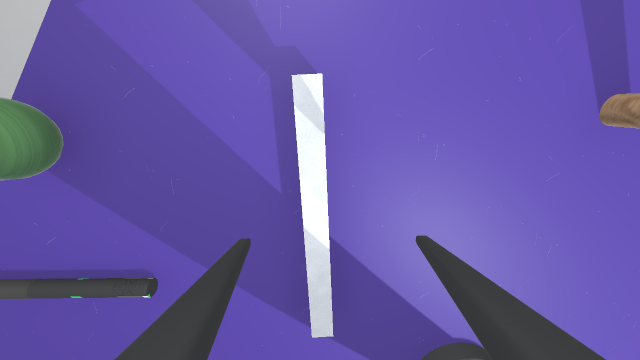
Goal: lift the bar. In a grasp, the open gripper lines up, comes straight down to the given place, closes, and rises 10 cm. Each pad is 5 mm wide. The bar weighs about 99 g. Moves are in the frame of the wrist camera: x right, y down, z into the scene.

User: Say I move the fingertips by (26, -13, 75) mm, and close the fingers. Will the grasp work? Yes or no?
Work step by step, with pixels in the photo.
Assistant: Open fingertips: (310, 201) and (412, 200)
Their height above the table: 14 mm
Way in: a finger hits the bar at (309, 205).
Answer: No

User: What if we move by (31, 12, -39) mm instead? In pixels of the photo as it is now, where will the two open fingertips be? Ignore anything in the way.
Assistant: (312, 308) and (552, 302)

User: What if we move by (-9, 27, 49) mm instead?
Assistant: (256, 263) and (374, 261)

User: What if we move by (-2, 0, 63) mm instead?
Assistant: (272, 220) and (381, 218)

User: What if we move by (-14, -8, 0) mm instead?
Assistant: (221, 225) and (387, 223)

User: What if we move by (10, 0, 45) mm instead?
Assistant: (284, 225) and (405, 223)

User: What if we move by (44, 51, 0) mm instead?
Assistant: (342, 346) and (505, 341)

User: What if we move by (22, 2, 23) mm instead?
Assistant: (299, 234) and (437, 232)

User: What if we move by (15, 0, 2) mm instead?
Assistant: (282, 240) and (444, 237)
